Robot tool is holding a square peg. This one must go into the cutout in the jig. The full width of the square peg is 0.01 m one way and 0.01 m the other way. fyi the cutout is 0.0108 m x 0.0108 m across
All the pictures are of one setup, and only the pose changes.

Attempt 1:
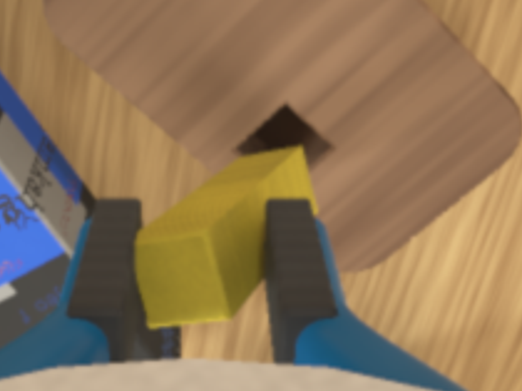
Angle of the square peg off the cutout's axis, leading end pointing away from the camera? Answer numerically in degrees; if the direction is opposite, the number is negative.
18
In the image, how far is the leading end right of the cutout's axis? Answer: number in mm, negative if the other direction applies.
-2.1
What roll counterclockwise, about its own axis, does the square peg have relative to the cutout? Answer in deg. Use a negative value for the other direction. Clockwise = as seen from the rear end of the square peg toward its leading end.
-27
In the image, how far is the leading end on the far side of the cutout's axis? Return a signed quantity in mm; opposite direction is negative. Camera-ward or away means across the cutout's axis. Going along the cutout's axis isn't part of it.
1.1
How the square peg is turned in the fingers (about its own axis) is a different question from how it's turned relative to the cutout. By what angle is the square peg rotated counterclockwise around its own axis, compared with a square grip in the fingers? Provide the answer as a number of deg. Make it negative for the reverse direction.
16
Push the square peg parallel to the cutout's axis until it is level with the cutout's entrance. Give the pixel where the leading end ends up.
(272, 158)
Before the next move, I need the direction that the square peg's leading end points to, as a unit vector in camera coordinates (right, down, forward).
[0.37, -0.21, 0.91]

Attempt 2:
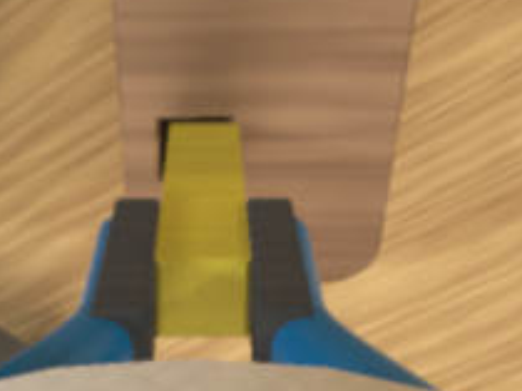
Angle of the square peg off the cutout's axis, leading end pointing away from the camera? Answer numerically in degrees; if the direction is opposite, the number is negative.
11
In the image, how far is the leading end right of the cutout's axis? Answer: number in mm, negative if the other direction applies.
1.5
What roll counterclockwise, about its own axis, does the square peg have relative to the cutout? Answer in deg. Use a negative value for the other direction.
0
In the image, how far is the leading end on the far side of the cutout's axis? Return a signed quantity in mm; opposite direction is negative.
-0.1
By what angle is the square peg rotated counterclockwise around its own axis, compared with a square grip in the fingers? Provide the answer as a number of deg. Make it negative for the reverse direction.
0
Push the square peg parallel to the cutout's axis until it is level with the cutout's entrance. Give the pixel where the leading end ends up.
(204, 149)
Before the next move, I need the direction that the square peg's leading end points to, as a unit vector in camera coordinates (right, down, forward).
[0.00, -0.38, 0.93]

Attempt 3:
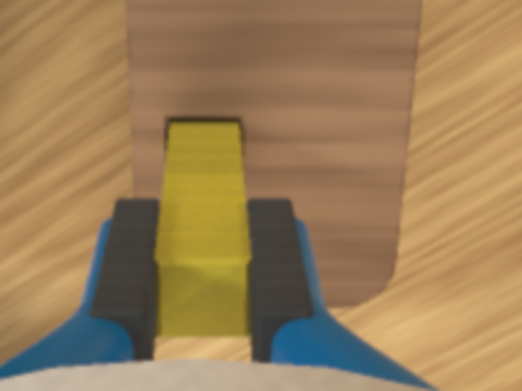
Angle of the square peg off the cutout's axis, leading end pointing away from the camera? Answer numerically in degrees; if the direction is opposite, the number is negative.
0
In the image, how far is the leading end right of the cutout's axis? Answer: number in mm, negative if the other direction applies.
0.0
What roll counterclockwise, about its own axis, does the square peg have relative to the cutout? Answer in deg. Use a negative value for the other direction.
0
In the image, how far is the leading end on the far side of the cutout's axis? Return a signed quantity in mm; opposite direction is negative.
0.0
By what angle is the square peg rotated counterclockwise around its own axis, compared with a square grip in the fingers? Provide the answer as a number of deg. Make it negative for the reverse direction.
0
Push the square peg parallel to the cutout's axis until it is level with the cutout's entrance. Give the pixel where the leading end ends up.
(204, 152)
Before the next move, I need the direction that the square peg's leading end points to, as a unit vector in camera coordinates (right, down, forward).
[0.00, -0.38, 0.93]

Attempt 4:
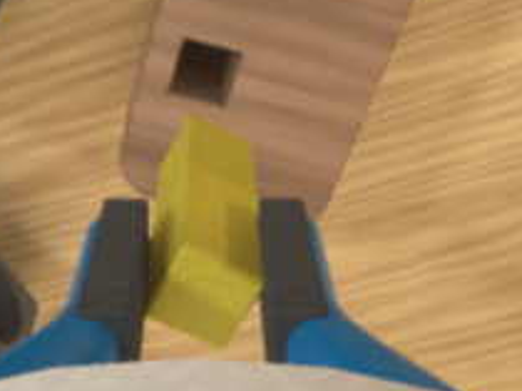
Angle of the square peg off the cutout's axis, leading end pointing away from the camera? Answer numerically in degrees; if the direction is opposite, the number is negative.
5
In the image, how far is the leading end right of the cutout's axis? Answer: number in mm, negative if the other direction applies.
-0.1
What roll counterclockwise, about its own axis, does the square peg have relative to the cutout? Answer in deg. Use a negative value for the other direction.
-12
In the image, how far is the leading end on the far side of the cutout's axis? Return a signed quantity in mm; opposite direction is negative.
1.6
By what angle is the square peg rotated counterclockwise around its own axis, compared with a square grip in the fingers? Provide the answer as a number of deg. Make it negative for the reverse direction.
-28
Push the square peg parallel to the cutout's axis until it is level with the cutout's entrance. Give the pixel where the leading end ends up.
(204, 81)
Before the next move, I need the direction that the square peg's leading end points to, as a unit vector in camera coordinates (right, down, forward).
[0.00, -0.38, 0.93]

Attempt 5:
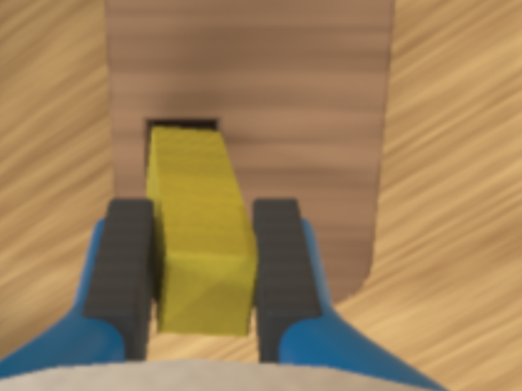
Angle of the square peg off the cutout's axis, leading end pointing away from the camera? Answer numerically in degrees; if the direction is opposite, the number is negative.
3
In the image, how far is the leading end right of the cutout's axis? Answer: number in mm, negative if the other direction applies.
0.0
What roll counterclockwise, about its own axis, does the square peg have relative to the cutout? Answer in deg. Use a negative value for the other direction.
-7
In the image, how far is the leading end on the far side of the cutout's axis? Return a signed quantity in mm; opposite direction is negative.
-0.2
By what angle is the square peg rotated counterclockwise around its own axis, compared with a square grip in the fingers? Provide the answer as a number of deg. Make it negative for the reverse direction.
-7
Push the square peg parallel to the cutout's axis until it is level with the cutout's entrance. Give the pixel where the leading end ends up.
(183, 152)
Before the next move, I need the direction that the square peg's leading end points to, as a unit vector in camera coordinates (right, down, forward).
[-0.10, -0.34, 0.94]

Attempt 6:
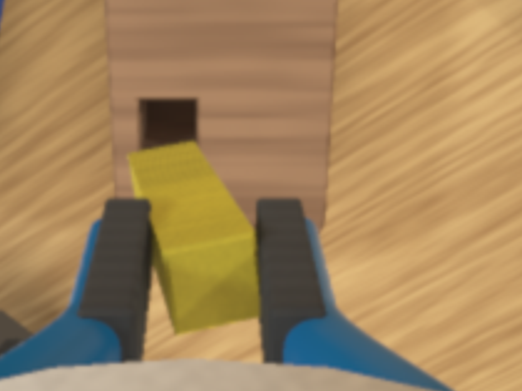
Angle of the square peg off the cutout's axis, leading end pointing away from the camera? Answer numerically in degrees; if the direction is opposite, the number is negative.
10
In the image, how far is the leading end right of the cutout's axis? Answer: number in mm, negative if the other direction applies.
0.4
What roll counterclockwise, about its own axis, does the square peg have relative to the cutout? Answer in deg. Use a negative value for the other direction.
7
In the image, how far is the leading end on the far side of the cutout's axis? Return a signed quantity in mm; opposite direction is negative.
-4.5
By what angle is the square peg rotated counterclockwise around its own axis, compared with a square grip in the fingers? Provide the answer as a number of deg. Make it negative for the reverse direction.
8
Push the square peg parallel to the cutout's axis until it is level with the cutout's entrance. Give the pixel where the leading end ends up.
(173, 104)
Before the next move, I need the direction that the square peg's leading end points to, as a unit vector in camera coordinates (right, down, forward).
[-0.19, -0.23, 0.95]

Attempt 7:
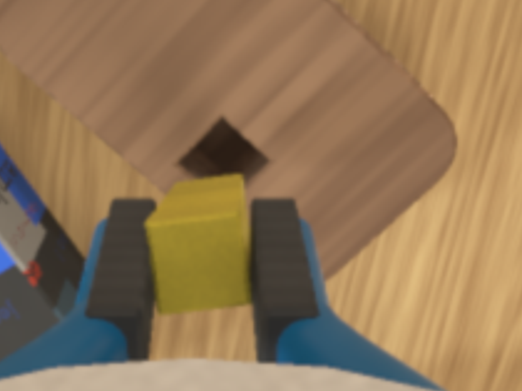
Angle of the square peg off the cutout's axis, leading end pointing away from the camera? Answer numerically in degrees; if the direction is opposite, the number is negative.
16
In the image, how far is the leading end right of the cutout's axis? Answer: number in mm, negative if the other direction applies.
-1.6
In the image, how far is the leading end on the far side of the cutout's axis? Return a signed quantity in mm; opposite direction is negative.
3.4
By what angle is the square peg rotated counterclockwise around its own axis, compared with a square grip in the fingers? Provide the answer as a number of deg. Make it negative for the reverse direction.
8
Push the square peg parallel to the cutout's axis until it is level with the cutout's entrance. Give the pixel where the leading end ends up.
(214, 182)
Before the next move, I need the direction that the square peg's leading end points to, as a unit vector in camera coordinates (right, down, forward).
[0.05, -0.04, 1.00]

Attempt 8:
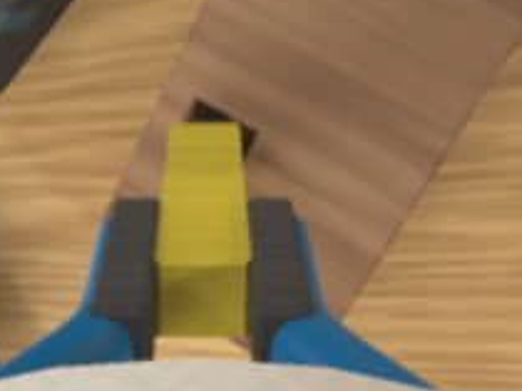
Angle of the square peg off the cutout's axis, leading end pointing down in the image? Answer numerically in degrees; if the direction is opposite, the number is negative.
-8
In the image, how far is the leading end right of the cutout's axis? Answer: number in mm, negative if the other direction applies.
0.2
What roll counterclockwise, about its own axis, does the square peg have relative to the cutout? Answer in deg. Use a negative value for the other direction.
25
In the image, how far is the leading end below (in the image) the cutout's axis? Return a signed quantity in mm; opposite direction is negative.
0.0
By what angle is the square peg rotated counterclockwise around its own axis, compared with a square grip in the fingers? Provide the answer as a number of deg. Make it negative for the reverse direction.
0
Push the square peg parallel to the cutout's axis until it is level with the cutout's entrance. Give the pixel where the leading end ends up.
(212, 146)
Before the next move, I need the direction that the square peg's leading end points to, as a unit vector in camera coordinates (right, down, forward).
[0.00, -0.38, 0.93]
